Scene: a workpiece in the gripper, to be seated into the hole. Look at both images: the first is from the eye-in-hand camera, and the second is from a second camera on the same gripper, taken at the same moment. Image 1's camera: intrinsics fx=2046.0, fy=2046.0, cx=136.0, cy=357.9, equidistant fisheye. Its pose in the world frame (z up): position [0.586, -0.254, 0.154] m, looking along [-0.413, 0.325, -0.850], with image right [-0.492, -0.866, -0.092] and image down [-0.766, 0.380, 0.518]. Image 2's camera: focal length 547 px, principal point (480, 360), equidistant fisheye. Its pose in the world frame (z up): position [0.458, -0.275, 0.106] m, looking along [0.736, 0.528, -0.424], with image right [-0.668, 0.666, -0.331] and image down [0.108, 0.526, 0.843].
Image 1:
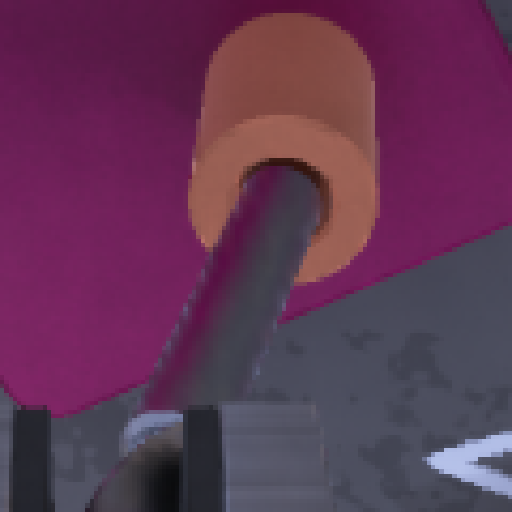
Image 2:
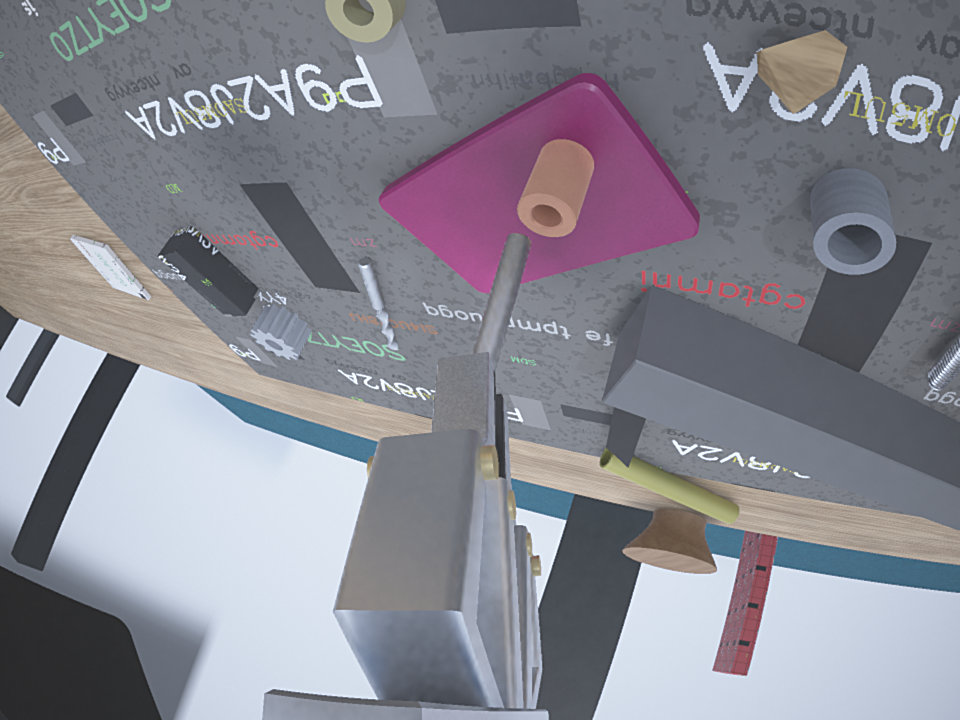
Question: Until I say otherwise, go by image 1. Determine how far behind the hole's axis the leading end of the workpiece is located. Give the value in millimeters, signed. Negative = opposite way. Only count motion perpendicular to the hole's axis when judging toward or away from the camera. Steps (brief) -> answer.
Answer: Image 1: leading end at (282, 199), hole at (282, 204)
Image 2: leading end at (519, 238), hole at (545, 217)
Let g be the gap along the axis, d the offset away from image 1's camera, and s the offset to the right in image 1
s ≈ 0.0 mm
In image 1 it looks -0.3 mm out along the axis: 0.45 g + 0.89 d = -0.3
In image 2 it looks 6.3 mm out along the axis: 0.75 g - 0.25 d - 0.61 s = 6.3
Solving: g = 7.1 mm, d = -3.9 mm
So: -3.9
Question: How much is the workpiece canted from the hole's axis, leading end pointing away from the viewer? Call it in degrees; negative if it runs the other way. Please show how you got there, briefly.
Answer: If it were straight, the workpiece would be seen about 27° from end-on
It's seen about 29° from end-on
Its rear end leans 29 - 27 = 2° away from the viewer, so its leading end points toward the viewer
So: -2
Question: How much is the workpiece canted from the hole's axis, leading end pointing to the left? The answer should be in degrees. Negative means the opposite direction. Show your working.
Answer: Leading end at (282, 199)
30 mm back along its center line: (171, 449)
If it were straight, that would be at (265, 453)
The difference has a component of 94.8 px to the left
At about 18.62 px/mm, that's 94.8 / 18.62 = 5.1 mm
Its rear end leans asin(5.1 / 30) = 10° that way, so its leading end points to the right
So: -10
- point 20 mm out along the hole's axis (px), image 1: (273, 351)
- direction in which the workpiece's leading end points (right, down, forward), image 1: [0.26, -0.51, 0.82]
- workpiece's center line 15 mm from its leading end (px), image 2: (501, 300)
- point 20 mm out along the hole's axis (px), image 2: (519, 288)
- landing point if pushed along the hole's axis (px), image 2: (528, 215)
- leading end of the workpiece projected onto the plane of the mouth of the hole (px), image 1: (285, 154)
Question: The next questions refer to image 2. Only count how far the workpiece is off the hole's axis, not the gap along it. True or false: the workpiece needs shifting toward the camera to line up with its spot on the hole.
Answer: True
